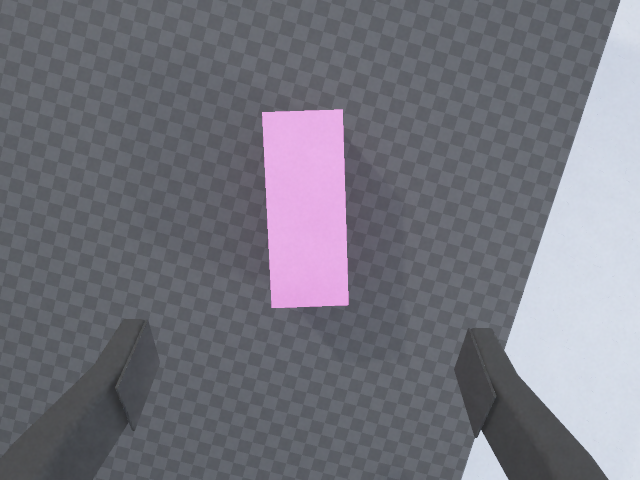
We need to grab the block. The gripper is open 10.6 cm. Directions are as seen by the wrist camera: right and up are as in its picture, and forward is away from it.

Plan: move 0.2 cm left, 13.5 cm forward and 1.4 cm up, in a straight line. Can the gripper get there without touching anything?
No
